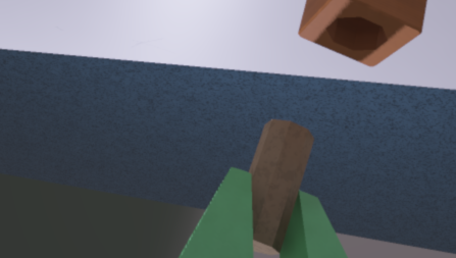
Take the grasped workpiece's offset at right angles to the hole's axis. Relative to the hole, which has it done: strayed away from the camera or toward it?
away

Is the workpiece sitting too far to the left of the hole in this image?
Yes

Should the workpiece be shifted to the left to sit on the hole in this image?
No

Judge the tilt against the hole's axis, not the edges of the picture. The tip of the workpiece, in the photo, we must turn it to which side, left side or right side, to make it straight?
left
